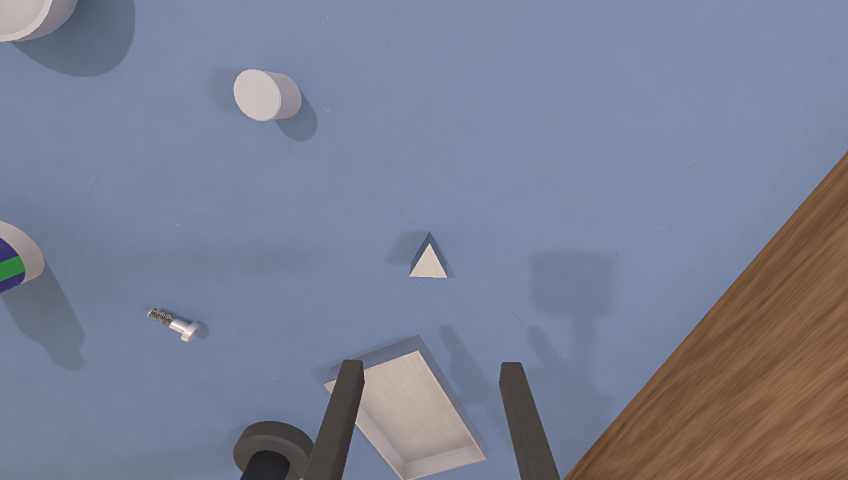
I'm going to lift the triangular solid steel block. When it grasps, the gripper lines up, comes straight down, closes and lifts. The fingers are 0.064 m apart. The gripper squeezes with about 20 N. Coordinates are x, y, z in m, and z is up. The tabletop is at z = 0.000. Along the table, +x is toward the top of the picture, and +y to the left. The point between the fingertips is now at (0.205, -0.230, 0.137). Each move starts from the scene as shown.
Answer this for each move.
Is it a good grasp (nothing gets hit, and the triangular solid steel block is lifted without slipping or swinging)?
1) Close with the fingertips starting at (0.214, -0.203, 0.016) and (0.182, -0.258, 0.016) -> Yes.
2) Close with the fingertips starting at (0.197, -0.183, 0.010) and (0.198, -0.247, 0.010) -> Yes.
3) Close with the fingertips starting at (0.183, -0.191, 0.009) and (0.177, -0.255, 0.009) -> No.
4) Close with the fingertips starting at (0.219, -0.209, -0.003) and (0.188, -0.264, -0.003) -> No.
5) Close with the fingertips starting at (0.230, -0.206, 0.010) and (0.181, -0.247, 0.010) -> Yes.
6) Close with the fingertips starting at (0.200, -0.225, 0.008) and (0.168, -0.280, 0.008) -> No.
